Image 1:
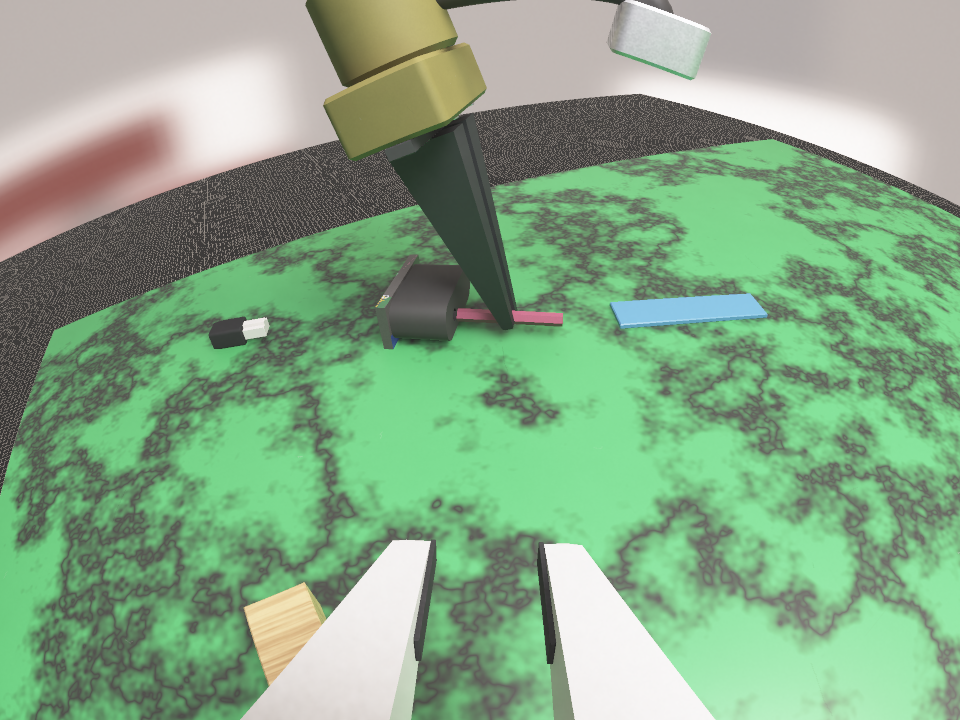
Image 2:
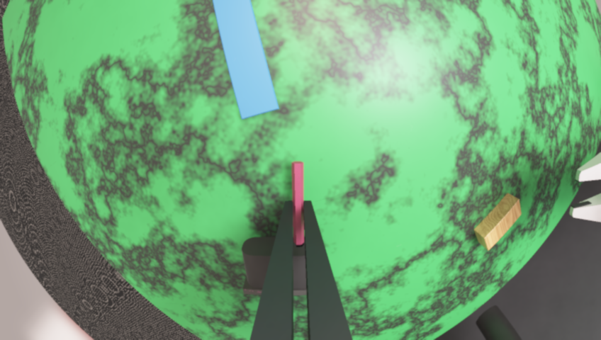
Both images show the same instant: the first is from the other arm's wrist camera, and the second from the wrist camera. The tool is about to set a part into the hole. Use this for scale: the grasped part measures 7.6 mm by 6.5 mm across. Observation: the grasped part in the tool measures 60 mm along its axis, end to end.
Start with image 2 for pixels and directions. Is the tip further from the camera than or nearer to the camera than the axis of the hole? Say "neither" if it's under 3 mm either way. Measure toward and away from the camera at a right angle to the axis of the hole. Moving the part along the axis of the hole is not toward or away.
neither
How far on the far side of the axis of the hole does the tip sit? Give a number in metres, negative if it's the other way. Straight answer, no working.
0.000
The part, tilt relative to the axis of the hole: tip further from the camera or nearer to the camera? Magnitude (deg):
0.0 degrees
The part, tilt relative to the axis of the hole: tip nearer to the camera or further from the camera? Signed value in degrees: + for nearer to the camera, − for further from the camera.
0.0
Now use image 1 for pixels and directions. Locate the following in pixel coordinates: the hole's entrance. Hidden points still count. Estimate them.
(454,314)
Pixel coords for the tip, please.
(458,314)
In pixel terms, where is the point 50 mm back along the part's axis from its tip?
(545,319)
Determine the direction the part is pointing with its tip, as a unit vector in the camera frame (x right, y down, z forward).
[-0.98, -0.06, 0.18]
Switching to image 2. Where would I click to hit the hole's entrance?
(298,244)
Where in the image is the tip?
(298,242)
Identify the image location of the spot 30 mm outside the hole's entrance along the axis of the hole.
(298,207)
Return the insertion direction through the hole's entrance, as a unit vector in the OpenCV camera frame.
[0.01, 0.96, 0.29]
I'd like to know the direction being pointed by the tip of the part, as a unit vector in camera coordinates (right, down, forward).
[0.01, 0.96, 0.29]
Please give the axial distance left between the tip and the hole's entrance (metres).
0.002 m
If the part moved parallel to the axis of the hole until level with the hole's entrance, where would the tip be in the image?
(298,244)
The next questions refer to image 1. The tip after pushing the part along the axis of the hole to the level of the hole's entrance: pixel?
(454,314)
